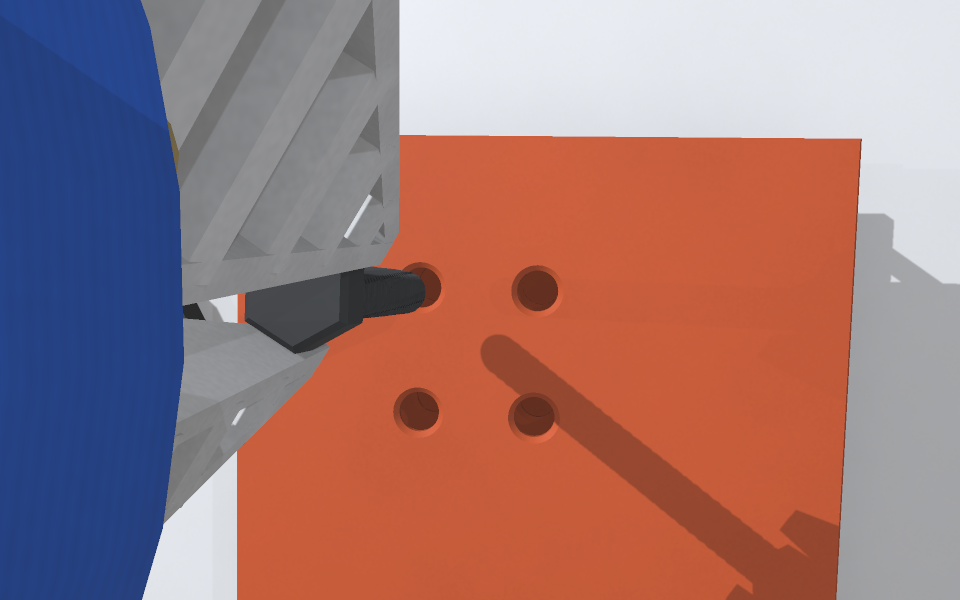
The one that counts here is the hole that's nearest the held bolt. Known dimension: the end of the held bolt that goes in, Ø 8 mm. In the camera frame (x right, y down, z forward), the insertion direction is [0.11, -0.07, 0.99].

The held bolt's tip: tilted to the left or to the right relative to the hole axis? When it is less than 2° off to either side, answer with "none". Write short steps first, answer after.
Tip at [405, 292]
50 mm back along its center line: [309, 291]
If it were straight, that would be at [318, 317]
The difference has a component of 9.2 px to the left
At about 8.03 px/mm, that's 9.2 / 8.03 = 1.1 mm
Its rear end leans asin(1.1 / 50) = 1° that way, so its tip points to the right
So: none
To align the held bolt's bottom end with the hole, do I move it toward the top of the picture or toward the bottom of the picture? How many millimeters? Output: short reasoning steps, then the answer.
Tip at [405, 292], hole at [420, 287]
Gap along the axis ≈ 14.3 mm
Pushed straight in, it lands at [420, 287]
Its miss has a component of 0.2 px toward the top of the picture
Scale that way ≈ 4.94 px/mm
Offset = 0.2 / 4.94 = 0.0 mm
So: 0.0 mm
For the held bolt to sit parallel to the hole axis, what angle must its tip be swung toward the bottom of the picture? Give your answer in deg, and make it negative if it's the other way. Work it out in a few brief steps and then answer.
Tip at [405, 292]
50 mm back along its center line: [309, 291]
If it were straight, that would be at [318, 317]
The difference has a component of 25.8 px toward the top of the picture
At about 8.26 px/mm, that's 25.8 / 8.26 = 3.1 mm
Its rear end leans asin(3.1 / 50) = 4° that way, so its tip points toward the bottom of the picture
So: -4
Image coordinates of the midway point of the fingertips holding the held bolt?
[342, 297]
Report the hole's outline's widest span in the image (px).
41
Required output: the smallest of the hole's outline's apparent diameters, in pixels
40
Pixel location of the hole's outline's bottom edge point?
[420, 308]
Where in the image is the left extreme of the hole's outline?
[400, 287]
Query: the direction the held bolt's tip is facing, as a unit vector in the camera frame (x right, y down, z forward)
[0.13, 0.00, 0.99]
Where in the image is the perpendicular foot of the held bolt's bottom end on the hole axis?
[405, 292]
